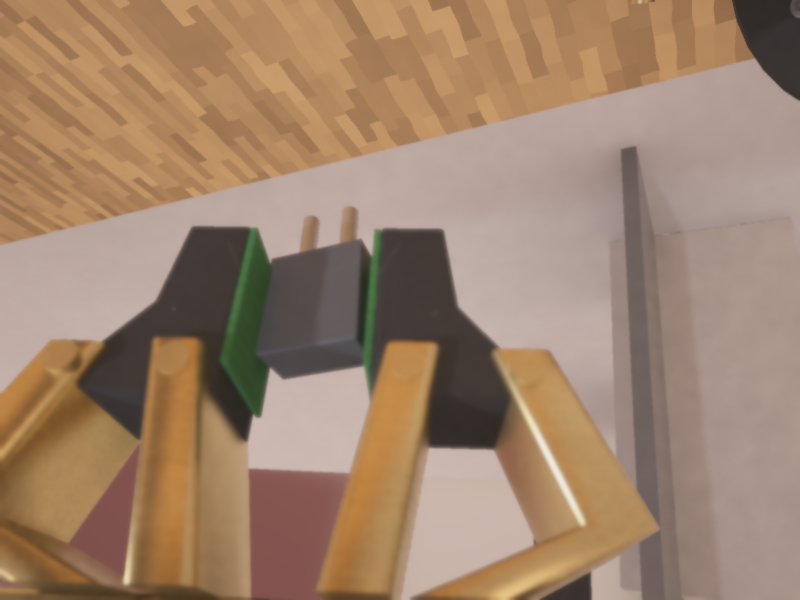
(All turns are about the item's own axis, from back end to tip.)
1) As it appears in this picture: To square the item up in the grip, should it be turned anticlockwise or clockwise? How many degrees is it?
17 degrees clockwise
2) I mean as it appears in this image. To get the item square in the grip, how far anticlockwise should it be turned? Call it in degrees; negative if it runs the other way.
-17
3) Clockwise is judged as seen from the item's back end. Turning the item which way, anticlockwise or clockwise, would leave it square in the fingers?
clockwise
